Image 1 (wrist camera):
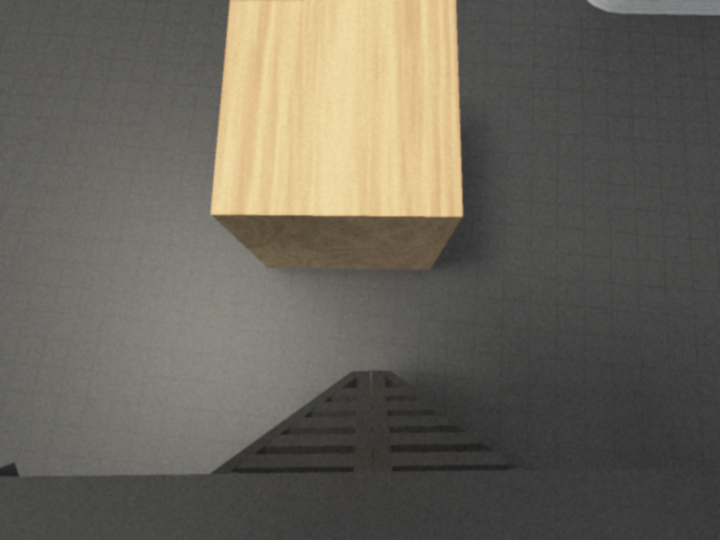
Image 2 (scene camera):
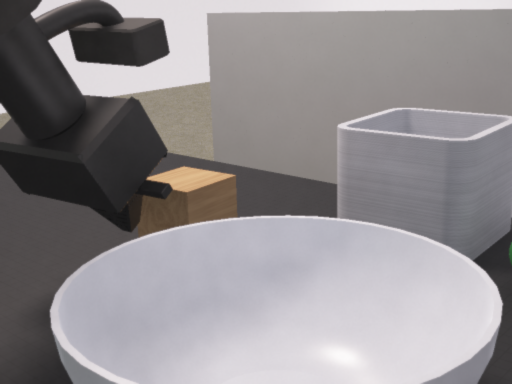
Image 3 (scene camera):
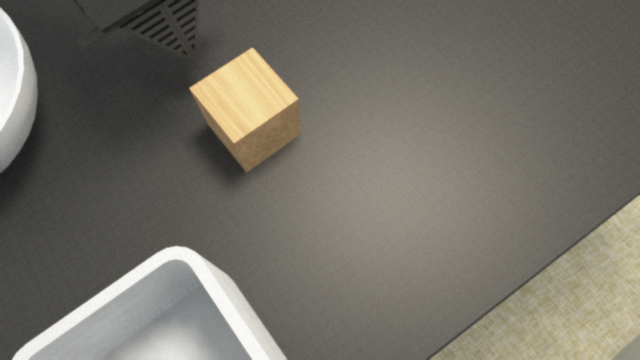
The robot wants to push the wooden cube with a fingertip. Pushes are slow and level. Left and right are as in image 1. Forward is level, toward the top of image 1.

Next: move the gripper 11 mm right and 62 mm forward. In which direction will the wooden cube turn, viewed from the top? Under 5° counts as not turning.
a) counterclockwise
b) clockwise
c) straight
a
